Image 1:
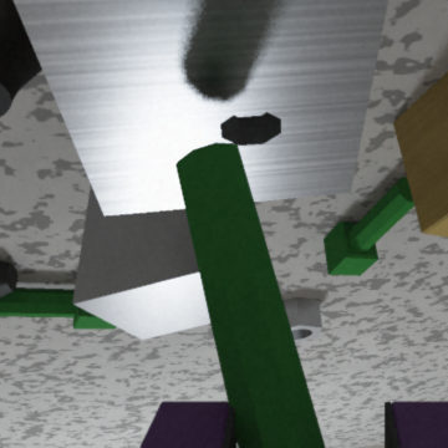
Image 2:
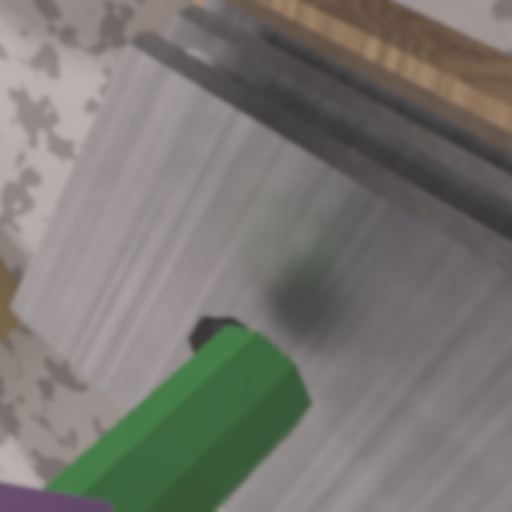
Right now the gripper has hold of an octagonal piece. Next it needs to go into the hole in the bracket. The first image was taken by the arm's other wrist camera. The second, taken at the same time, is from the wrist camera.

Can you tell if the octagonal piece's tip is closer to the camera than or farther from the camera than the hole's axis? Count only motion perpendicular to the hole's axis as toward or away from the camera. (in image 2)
Closer
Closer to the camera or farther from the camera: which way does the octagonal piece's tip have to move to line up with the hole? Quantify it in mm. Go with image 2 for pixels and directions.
Farther, 7.3 mm
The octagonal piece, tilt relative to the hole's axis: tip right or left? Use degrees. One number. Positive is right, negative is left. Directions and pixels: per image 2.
10
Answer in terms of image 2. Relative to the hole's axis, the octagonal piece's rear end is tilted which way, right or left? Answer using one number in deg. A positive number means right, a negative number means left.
-10
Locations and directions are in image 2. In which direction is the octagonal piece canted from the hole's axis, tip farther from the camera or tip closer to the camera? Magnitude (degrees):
Closer, 13°
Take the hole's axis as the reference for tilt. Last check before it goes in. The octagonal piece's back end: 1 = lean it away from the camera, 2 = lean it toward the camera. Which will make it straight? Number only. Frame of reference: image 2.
2
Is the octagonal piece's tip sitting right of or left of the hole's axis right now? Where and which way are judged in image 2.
Right
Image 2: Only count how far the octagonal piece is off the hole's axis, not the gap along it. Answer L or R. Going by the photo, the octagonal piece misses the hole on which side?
R
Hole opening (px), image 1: (251, 128)
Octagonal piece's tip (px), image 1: (207, 156)
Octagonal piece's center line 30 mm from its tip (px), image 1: (259, 360)
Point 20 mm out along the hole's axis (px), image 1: (257, 241)
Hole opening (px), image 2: (234, 358)
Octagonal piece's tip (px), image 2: (265, 369)
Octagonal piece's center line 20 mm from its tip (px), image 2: (147, 483)
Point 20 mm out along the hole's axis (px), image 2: (164, 465)
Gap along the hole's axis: 6.5 mm
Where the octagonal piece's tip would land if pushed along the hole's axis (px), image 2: (284, 338)
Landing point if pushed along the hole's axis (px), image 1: (207, 122)
